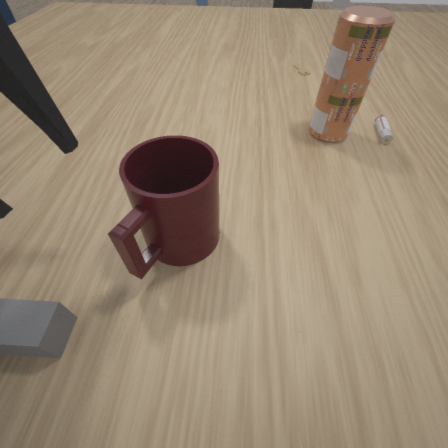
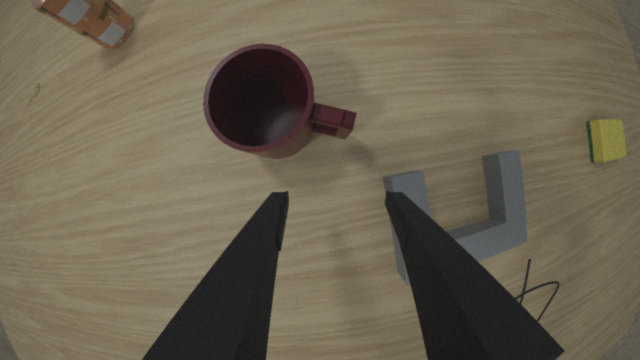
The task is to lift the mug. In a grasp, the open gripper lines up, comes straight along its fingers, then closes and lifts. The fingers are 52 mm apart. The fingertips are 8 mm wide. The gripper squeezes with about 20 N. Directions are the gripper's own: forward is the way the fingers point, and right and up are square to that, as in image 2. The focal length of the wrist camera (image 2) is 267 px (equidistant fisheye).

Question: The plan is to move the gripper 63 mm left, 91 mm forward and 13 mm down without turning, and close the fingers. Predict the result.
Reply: A finger hits the mug on the way in.

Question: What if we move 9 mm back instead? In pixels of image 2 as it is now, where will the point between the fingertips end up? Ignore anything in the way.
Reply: [338, 206]

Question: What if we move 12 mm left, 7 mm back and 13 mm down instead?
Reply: [315, 225]

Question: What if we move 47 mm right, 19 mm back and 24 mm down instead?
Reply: [422, 252]

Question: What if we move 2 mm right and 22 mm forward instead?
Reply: [338, 178]
